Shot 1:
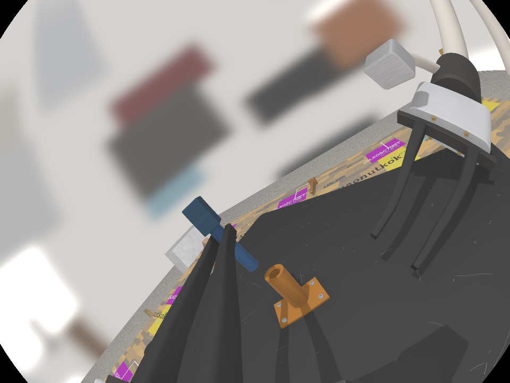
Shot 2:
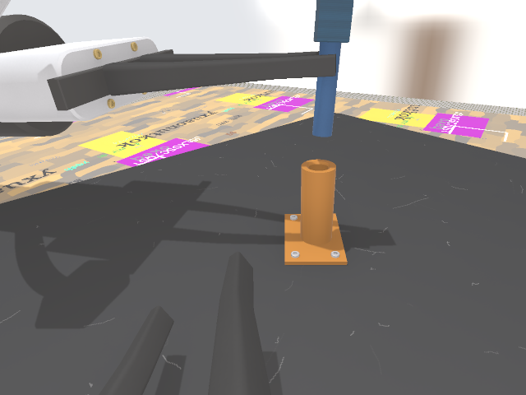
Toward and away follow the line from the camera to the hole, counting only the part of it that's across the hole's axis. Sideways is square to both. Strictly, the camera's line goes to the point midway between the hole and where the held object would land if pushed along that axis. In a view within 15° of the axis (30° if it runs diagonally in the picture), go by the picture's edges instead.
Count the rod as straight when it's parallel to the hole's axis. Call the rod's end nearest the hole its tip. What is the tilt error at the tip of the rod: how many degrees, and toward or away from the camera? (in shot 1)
5° toward the camera

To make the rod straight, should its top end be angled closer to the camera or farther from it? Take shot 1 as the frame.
It should be angled closer to the camera.

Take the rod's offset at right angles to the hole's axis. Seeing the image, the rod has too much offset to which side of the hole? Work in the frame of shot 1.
The left

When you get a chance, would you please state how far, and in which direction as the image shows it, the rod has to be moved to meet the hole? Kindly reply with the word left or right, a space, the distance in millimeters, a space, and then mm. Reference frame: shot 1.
right 8.5 mm

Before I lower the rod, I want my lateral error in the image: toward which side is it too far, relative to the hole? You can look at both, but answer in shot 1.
The left.

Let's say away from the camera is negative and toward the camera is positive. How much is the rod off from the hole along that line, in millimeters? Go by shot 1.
-4.2 mm

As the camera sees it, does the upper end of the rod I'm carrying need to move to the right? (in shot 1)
Yes
